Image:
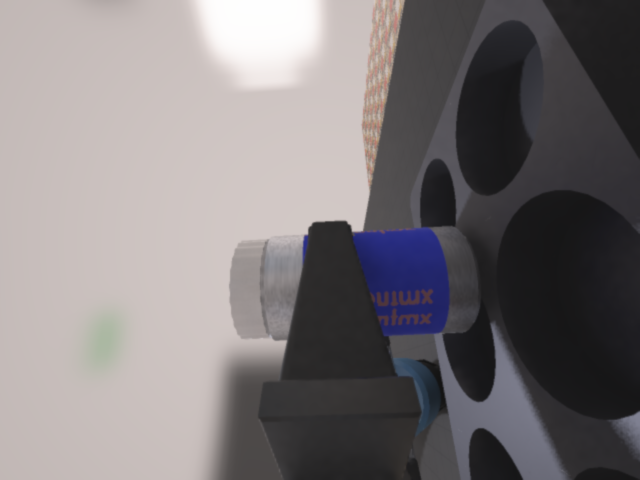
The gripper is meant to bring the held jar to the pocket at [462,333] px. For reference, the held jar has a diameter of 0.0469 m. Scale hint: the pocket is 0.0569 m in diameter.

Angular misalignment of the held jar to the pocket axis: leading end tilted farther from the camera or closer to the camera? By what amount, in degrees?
0°
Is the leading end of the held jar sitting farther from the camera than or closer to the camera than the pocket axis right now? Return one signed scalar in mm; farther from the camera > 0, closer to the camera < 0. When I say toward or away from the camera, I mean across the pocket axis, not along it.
-10.6
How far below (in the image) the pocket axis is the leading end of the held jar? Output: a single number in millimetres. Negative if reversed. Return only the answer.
-24.8
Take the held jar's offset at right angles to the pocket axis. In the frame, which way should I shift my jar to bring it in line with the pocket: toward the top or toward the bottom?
bottom
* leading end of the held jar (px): (457,277)
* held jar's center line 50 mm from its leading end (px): (346,283)
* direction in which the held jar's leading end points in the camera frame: [1.00, -0.06, -0.03]
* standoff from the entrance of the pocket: 3.0 mm
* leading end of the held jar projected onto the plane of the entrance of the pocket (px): (463,277)
